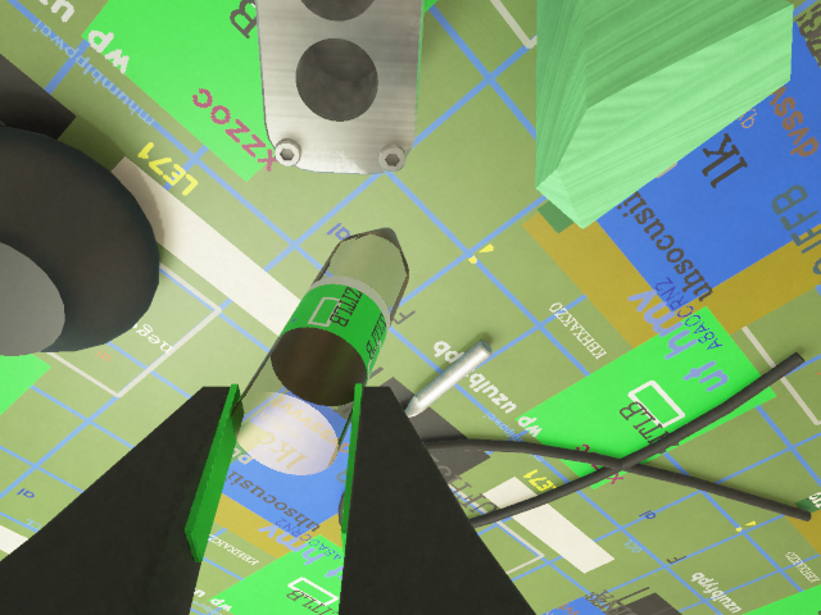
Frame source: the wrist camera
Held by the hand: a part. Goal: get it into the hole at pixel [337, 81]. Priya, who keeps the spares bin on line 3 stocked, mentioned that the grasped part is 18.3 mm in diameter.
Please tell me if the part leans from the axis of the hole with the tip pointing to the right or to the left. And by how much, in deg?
12 degrees right
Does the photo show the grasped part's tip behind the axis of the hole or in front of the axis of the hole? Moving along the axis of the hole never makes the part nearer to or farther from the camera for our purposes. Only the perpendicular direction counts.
behind
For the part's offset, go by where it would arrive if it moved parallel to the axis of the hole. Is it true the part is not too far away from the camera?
No
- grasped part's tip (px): [387, 235]
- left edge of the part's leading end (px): [378, 233]
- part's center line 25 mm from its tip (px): [358, 290]
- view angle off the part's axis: 32 degrees
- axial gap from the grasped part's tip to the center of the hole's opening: 1.2 cm
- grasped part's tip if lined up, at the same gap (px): [332, 98]
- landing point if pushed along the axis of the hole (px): [388, 212]
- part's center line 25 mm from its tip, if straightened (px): [383, 293]
